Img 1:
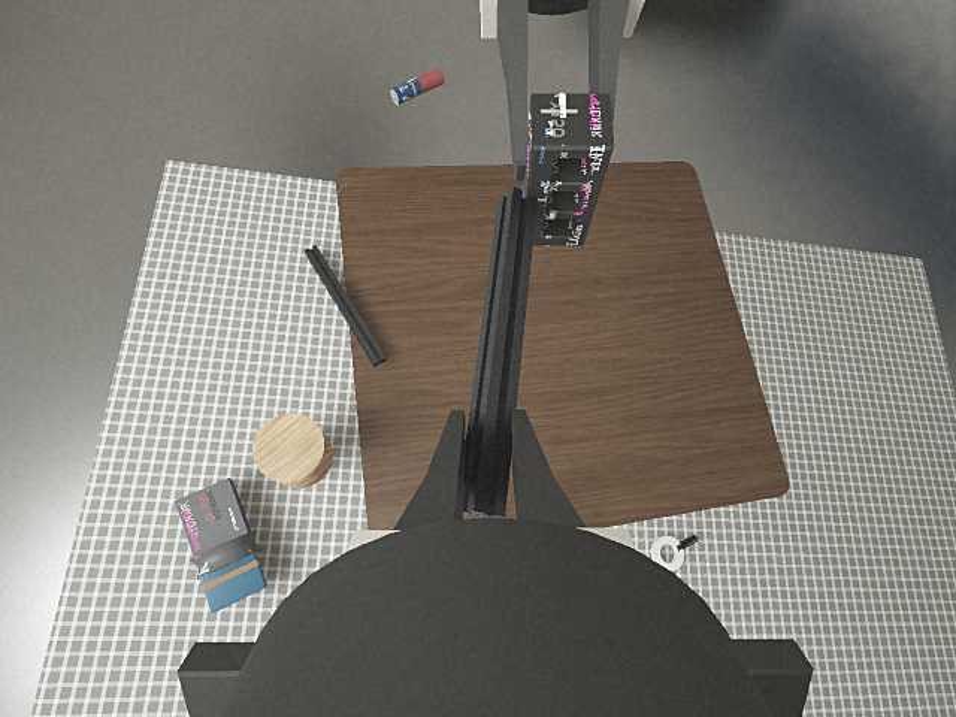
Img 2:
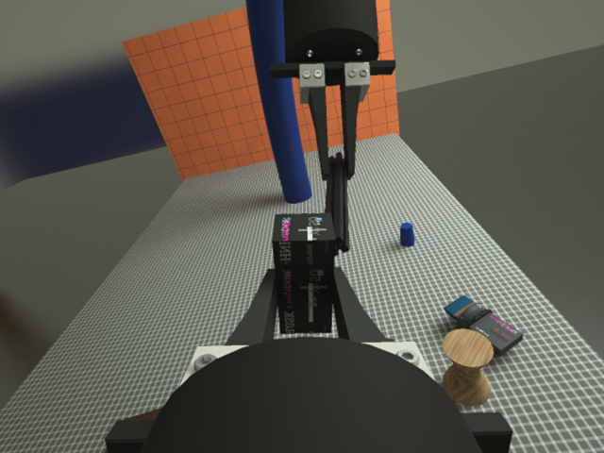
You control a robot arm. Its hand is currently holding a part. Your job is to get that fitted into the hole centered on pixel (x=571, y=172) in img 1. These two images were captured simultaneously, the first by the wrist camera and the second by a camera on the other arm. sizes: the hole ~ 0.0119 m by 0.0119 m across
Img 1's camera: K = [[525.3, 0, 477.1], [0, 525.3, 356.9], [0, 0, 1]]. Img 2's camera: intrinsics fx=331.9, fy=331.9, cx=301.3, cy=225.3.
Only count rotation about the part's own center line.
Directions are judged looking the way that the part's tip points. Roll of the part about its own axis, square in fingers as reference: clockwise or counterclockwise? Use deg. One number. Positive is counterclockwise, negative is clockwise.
-31
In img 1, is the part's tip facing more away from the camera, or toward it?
away
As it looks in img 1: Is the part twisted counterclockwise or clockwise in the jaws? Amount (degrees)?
31° clockwise
